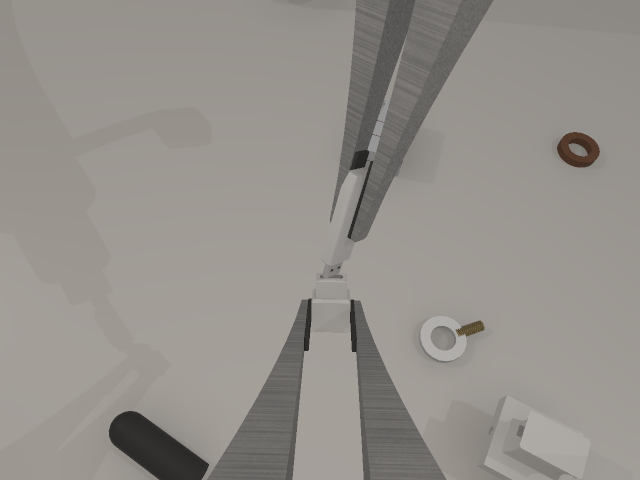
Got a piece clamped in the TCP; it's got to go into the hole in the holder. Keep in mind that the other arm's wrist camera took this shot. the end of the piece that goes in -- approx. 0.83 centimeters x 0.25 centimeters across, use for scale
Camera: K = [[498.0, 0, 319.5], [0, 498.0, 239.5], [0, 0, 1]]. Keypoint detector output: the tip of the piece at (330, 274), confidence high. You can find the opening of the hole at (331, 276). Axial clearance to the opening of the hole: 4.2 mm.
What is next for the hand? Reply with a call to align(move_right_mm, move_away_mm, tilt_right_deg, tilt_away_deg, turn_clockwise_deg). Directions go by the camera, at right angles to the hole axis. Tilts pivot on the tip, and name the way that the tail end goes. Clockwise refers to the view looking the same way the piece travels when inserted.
align(0.2, 4.7, -13, 4, 45)
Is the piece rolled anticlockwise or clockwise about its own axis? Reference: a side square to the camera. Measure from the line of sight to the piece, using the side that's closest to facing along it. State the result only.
Clockwise
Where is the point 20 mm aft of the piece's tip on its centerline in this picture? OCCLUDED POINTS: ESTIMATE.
(344, 229)
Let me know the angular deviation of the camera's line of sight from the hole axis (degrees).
57
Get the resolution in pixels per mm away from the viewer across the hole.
1.4
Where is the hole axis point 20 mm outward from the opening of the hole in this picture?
(332, 230)
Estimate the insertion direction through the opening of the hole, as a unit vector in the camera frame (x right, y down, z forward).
[0.00, 0.87, 0.49]
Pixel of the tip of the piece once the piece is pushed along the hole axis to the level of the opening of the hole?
(330, 283)
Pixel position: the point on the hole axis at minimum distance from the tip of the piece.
(331, 267)
